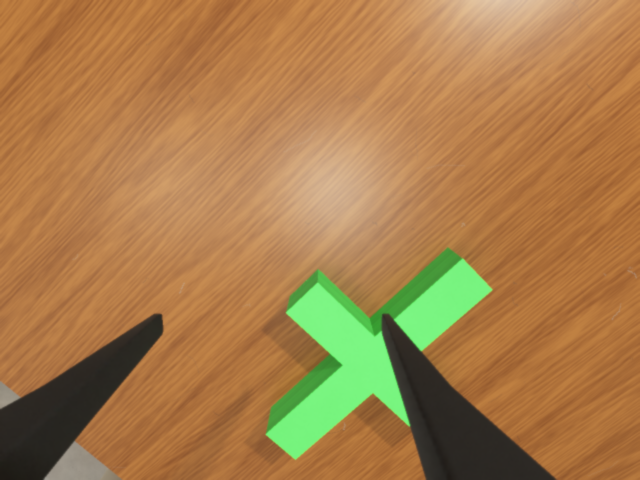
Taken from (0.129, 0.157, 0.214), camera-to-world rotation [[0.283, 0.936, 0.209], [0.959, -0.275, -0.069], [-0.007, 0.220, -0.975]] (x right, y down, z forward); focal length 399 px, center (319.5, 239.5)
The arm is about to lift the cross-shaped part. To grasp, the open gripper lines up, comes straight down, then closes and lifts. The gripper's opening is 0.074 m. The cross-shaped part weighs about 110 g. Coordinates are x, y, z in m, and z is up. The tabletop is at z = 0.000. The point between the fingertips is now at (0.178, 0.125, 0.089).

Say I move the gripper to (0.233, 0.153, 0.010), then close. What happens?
It's held firmly, and lifts cleanly.

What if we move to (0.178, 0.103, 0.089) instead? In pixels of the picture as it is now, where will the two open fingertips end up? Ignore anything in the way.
(102, 339) and (318, 339)

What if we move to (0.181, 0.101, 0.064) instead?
(133, 316) and (315, 316)
